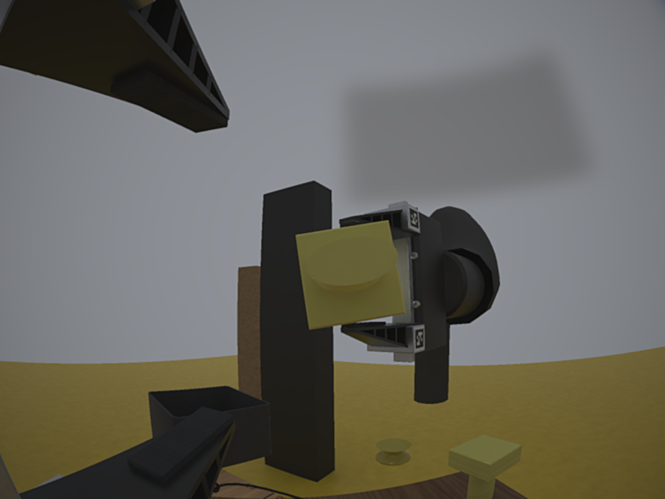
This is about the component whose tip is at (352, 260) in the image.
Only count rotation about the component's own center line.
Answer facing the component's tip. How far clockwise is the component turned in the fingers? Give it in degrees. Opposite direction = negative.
-8

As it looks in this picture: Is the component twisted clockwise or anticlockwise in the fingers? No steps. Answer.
Anticlockwise

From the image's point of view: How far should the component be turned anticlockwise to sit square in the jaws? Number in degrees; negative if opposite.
-8
